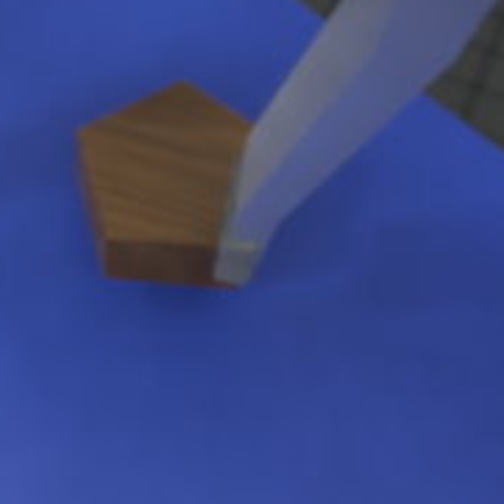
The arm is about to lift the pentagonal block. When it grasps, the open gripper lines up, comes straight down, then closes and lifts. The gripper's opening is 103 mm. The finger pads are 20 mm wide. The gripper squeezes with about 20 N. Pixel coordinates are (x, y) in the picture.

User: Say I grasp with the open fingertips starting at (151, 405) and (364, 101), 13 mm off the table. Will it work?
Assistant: Yes
